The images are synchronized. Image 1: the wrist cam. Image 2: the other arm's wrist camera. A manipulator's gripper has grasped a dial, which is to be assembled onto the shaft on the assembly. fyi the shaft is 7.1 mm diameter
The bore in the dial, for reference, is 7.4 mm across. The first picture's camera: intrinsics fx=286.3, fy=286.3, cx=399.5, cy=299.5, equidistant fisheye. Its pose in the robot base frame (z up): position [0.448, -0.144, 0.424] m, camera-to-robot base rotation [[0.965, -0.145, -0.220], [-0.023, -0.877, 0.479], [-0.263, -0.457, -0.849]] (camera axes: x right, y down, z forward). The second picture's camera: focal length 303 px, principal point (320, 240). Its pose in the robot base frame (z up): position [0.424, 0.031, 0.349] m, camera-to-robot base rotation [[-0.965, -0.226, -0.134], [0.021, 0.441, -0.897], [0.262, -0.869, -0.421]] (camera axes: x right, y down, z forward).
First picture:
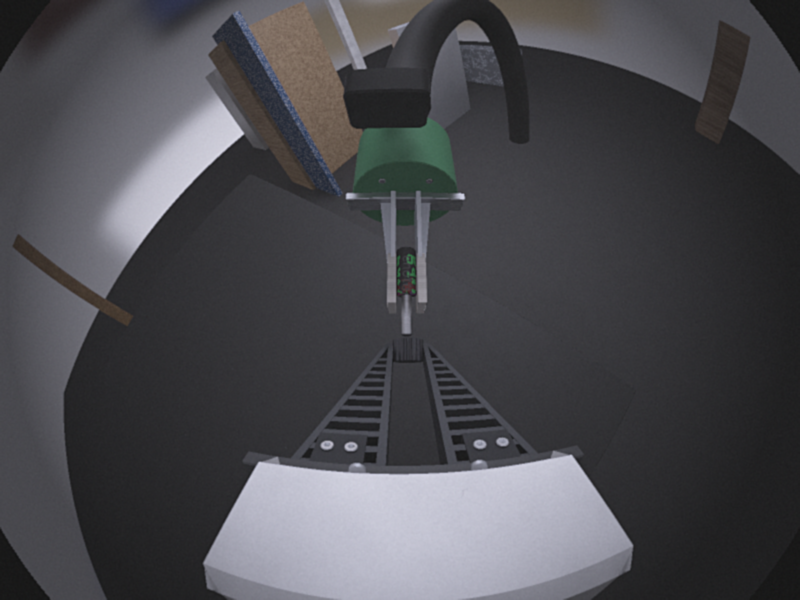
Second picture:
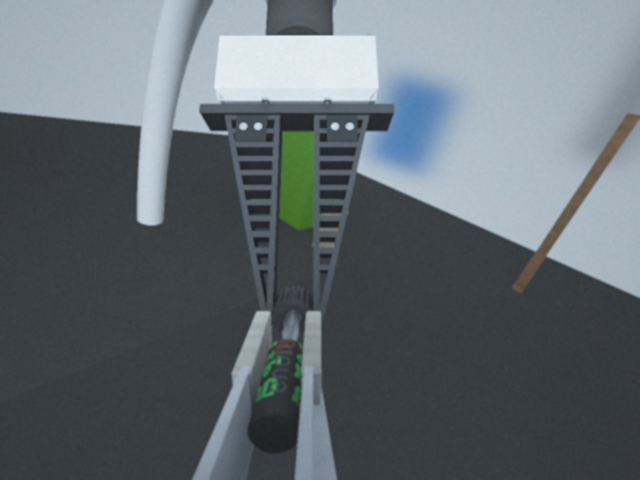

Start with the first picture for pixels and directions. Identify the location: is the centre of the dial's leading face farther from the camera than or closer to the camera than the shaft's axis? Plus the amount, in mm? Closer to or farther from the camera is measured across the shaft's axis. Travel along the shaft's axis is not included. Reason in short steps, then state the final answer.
The first picture: leading end at (408, 340), shaft at (406, 335)
The second picture: leading end at (292, 317), shaft at (293, 316)
Let g be the gap along the axis, d the offset away from the first picture's camera, and s the offset to the right in the first picture
s ≈ 0.7 mm
In the first picture it looks 3.2 mm out along the axis: 0.98 g + 0.19 d = 3.2
In the second picture it looks -0.5 mm out along the axis: 0.5 g - 0.86 d - 0.12 s = -0.5
Solving: g = 2.9 mm, d = 2.1 mm
=> farther, 2.1 mm
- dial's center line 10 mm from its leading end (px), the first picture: (408, 355)
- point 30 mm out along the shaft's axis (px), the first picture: (407, 382)
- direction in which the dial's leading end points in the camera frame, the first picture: [0.00, -0.95, 0.31]
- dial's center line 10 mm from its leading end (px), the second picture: (294, 306)
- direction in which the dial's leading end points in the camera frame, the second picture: [0.00, 0.27, -0.96]
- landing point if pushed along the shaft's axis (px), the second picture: (291, 320)
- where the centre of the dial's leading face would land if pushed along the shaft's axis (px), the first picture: (408, 336)
